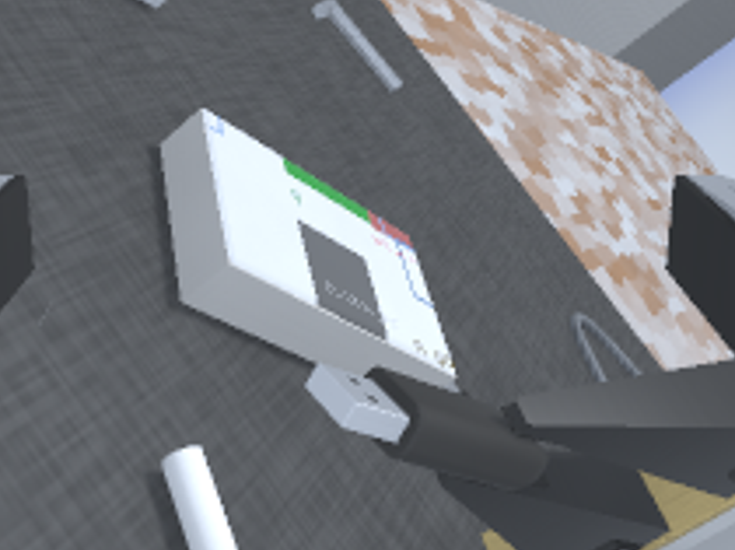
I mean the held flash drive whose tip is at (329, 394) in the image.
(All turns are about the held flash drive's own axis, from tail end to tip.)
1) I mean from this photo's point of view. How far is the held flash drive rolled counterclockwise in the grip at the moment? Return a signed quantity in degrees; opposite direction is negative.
+26

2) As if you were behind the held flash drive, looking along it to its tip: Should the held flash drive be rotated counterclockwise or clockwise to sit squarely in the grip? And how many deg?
counterclockwise, 26 deg
